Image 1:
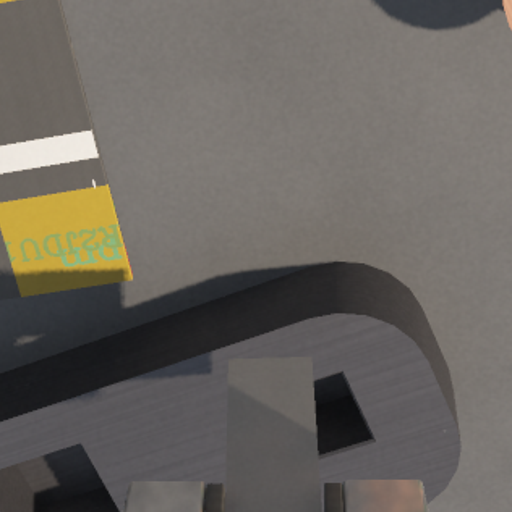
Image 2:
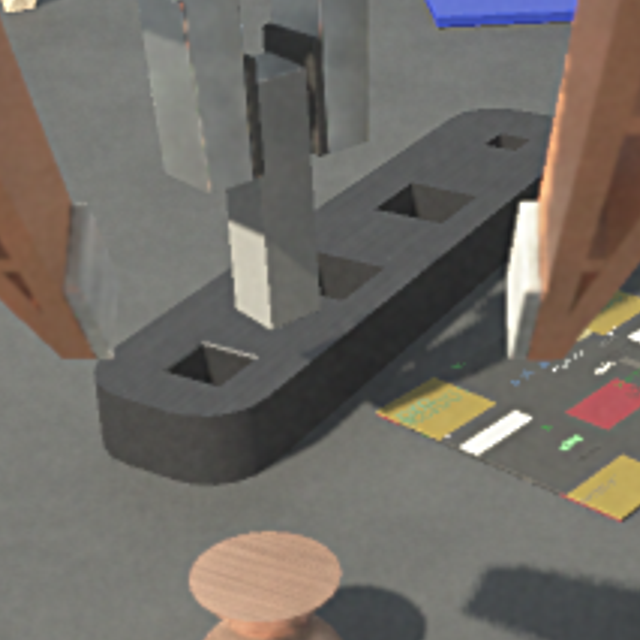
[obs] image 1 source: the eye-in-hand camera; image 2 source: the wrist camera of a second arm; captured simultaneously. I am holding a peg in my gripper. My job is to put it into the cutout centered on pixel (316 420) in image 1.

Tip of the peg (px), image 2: (278, 310)
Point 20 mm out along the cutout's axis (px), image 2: (202, 260)
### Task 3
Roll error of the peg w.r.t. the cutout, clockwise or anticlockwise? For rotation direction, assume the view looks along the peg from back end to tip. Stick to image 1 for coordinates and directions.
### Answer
Clockwise
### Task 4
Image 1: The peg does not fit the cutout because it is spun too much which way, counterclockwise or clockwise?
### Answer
clockwise
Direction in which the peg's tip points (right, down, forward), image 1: [0.08, -0.48, 0.87]
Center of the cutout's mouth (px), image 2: (210, 363)
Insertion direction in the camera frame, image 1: [0.11, -0.50, 0.86]
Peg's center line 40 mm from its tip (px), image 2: (261, 86)
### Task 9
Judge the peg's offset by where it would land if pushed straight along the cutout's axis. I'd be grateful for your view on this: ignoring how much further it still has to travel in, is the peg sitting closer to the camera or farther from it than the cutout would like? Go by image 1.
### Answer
closer
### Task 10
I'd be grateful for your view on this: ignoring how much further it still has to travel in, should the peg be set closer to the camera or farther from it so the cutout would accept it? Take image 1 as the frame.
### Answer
farther
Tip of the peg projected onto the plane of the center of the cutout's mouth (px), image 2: (282, 383)
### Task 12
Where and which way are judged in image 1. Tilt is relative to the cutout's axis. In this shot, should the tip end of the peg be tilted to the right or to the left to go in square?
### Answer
It should be tilted to the right.
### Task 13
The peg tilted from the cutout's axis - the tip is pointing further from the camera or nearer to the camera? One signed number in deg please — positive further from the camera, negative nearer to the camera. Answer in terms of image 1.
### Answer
1
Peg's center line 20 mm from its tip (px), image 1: (273, 487)
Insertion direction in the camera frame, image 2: [0.02, 0.89, 0.46]
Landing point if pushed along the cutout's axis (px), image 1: (273, 331)
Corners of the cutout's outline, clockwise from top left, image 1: (260, 400), (341, 373), (372, 440), (292, 465)
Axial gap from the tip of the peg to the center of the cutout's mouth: 0.014 m
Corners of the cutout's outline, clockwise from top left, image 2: (165, 370), (202, 342), (256, 357), (218, 385)
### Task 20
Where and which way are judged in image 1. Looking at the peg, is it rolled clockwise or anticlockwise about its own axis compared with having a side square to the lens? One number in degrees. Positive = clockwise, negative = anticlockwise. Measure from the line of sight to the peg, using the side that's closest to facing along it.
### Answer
-1
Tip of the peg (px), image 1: (271, 391)
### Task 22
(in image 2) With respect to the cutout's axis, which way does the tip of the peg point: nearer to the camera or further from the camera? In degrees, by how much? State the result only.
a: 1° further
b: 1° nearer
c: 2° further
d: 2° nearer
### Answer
c
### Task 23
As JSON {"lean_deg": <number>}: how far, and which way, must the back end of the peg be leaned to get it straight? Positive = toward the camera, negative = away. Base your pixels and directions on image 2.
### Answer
{"lean_deg": -2}
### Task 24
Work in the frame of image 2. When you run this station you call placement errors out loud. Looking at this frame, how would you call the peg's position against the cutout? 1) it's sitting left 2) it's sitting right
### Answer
2
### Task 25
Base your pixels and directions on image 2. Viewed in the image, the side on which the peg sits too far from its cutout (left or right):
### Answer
Right
